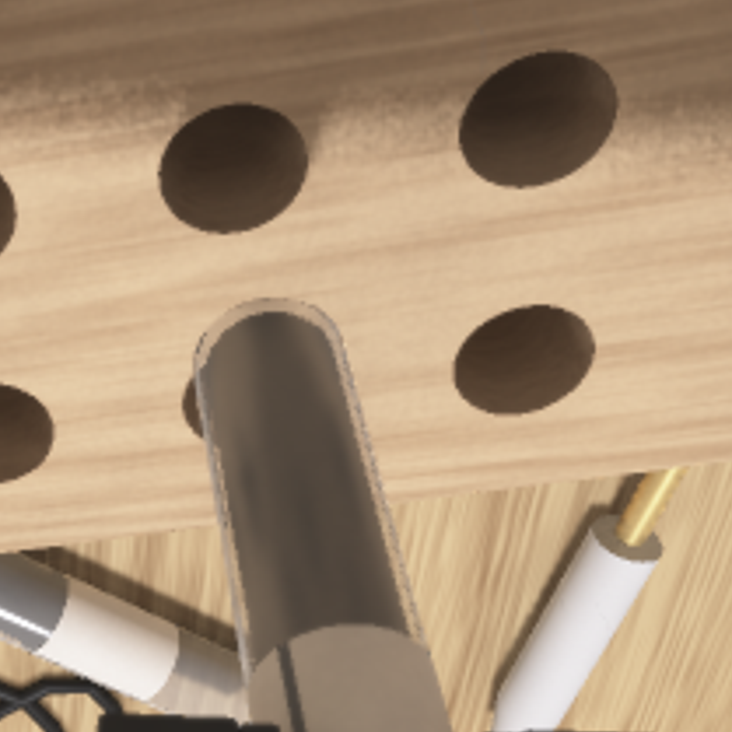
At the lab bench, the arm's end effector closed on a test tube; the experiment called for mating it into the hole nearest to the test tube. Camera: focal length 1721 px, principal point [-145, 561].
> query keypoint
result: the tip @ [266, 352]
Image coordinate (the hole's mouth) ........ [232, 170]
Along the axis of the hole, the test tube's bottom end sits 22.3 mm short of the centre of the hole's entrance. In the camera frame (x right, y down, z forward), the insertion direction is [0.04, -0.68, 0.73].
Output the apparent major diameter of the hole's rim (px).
152
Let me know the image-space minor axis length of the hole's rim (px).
126
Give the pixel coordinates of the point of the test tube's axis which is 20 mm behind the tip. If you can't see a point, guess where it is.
[302, 518]
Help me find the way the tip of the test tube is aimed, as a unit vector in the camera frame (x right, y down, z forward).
[0.04, -0.68, 0.73]
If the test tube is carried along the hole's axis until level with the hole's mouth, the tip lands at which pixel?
[233, 204]
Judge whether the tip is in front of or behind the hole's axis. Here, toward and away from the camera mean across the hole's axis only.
Behind
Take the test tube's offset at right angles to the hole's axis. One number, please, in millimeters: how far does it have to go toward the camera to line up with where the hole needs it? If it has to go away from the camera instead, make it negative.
+3.4 mm
